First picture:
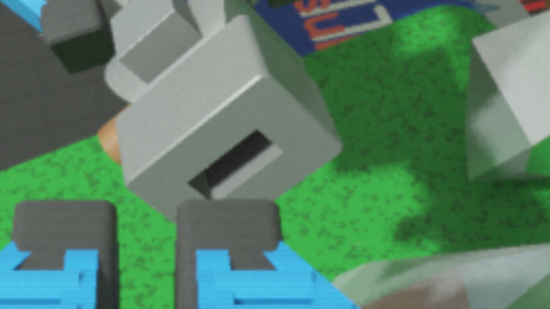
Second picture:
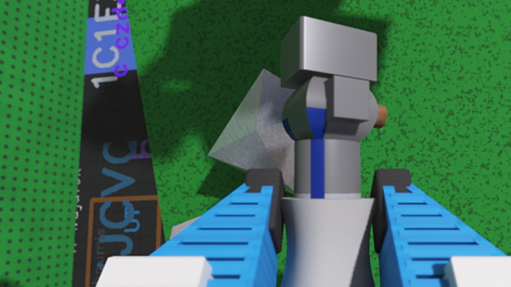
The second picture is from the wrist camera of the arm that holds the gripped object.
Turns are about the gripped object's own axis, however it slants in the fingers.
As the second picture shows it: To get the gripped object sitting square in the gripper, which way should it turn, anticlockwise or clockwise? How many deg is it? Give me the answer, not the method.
26 degrees anticlockwise
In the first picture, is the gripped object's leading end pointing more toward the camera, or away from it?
Toward
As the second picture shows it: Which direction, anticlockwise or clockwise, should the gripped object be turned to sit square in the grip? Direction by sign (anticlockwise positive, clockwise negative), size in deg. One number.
26
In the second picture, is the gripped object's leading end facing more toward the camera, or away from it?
Away
